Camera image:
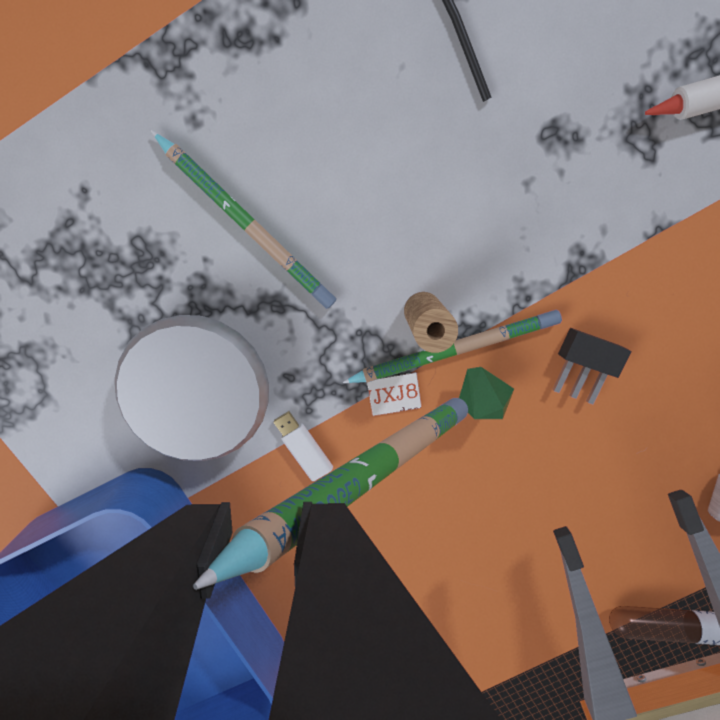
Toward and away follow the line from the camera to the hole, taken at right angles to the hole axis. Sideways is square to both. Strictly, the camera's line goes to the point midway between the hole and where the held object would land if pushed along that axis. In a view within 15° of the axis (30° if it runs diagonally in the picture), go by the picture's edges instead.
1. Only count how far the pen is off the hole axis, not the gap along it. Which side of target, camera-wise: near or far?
Far.
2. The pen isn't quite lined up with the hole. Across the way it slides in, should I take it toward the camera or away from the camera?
toward
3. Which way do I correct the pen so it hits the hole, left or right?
right
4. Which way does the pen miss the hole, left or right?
left
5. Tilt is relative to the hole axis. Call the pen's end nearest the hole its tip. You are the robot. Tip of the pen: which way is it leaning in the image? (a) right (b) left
a
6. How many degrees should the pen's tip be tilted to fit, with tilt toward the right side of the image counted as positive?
-20.3°
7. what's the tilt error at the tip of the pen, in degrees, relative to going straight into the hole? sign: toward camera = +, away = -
-21.2°
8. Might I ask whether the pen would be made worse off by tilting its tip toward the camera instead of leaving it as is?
No
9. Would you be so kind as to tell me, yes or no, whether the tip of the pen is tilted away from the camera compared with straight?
Yes
